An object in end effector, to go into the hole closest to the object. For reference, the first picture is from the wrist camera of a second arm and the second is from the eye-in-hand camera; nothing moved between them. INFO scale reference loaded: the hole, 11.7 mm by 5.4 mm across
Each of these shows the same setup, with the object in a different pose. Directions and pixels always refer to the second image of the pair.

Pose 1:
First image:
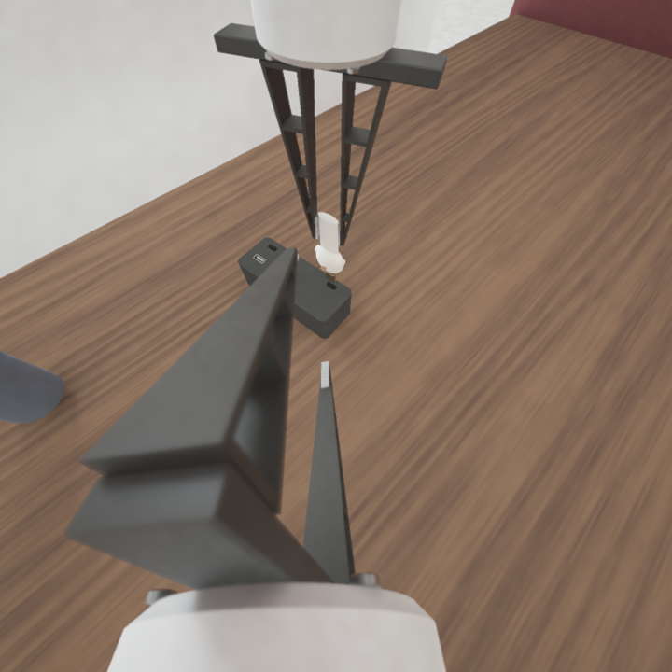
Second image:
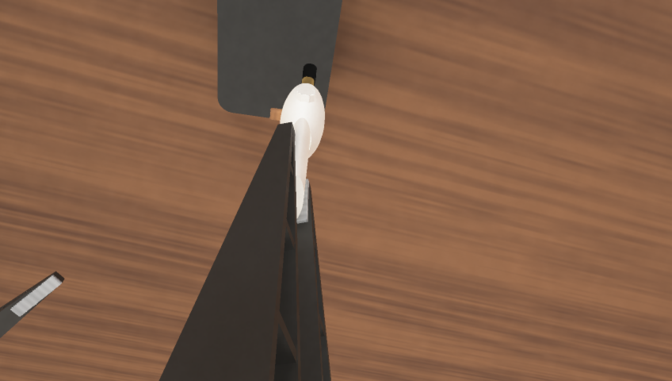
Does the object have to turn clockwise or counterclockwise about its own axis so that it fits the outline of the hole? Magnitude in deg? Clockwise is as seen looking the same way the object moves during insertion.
0 degrees
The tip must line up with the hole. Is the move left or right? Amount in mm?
0 mm
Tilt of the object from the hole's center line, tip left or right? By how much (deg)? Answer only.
0 degrees
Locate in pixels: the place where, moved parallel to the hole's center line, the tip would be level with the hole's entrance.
[308, 77]

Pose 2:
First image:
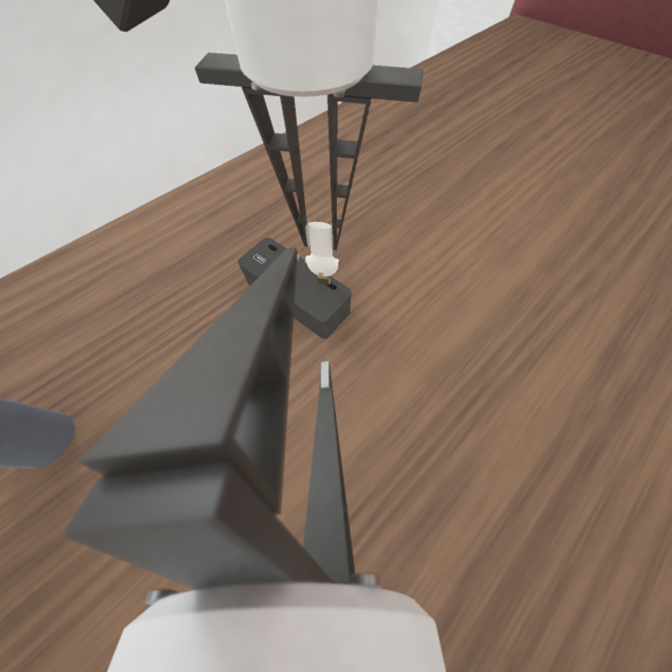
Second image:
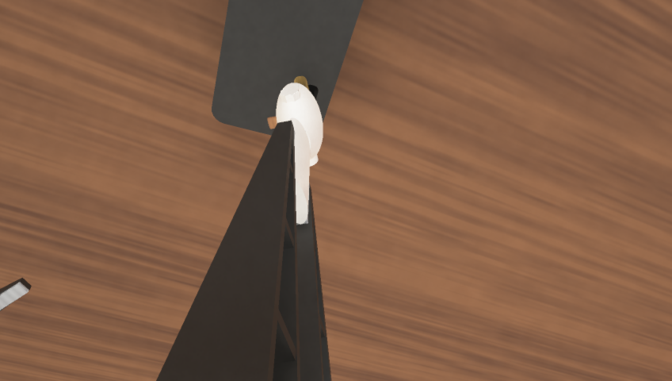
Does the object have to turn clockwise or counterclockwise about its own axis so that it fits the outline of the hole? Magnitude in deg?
clockwise, 28 degrees
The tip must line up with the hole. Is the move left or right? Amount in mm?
right, 3 mm
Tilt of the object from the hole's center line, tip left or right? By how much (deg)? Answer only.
0 degrees
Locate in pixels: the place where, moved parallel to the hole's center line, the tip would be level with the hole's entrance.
[303, 83]

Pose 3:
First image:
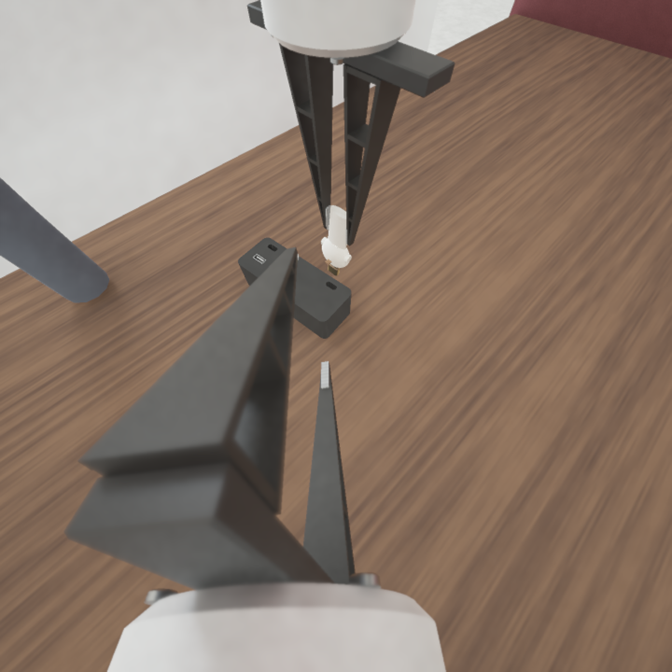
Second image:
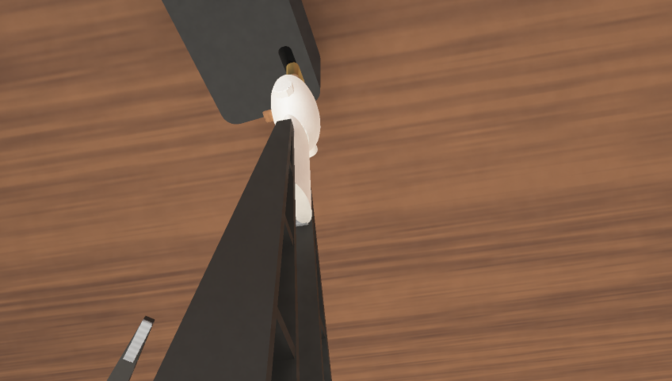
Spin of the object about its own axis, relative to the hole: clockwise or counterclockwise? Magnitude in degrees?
clockwise, 2 degrees
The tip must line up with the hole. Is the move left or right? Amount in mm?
left, 3 mm
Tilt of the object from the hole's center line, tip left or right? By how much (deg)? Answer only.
left, 3 degrees
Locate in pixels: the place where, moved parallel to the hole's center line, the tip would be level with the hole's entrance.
[297, 57]
